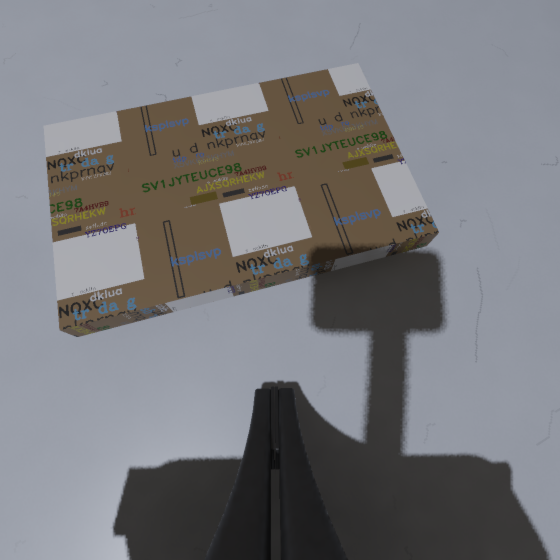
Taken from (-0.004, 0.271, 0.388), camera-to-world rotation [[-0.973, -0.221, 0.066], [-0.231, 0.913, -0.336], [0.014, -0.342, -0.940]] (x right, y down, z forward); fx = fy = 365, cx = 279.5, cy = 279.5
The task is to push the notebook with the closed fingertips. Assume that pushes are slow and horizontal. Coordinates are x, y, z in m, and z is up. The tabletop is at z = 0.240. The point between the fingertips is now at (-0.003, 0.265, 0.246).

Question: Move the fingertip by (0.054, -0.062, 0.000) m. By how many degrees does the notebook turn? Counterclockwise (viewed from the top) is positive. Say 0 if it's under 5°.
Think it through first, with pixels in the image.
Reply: The push goes from (274, 395) to (187, 222).
In the image, it goes mostly up.
The center of mass is at (233, 185).
The push's line passes left of the center of mass.
Pushing up, left of the center of mass, turns it clockwise.
Answer: -19
